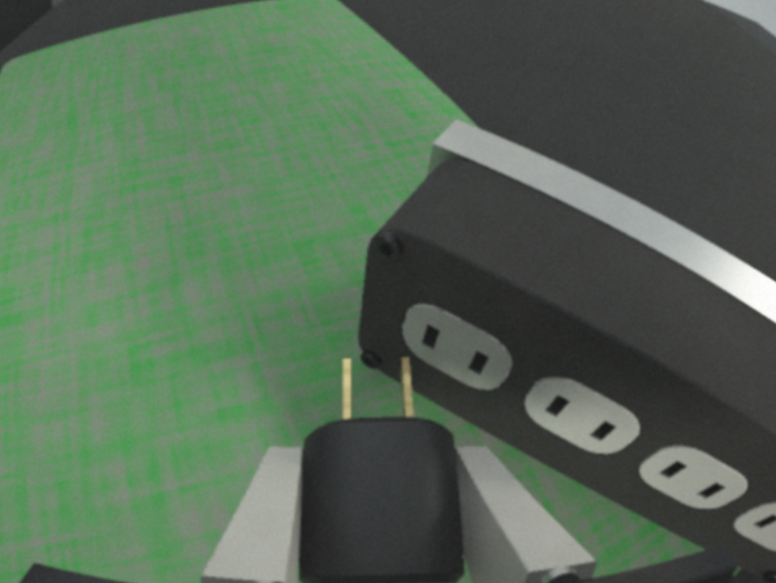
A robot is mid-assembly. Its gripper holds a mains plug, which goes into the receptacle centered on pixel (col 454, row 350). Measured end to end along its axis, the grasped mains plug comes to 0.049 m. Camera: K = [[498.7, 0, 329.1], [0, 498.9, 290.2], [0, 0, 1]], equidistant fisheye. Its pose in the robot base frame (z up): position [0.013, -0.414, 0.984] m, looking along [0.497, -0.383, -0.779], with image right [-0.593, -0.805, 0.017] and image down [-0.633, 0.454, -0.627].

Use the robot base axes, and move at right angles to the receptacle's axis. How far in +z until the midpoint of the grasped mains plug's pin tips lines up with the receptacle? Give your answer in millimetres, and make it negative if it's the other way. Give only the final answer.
0.4
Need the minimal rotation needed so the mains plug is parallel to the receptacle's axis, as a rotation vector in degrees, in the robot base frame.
[1, 0, -34]
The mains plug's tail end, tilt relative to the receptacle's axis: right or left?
right
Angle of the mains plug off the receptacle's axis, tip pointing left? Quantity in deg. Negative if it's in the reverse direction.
33.5
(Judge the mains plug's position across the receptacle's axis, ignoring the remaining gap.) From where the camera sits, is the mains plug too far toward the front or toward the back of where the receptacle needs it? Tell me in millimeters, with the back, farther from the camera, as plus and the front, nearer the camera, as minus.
+2.5 mm
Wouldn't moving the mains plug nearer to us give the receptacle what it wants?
Yes
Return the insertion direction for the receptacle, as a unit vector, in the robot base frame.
[0.33, -0.95, 0.00]
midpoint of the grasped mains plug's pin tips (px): (375, 364)
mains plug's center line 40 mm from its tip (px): (381, 545)
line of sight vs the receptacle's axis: 55.3°
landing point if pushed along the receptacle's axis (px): (404, 324)
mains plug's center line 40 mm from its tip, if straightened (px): (264, 508)
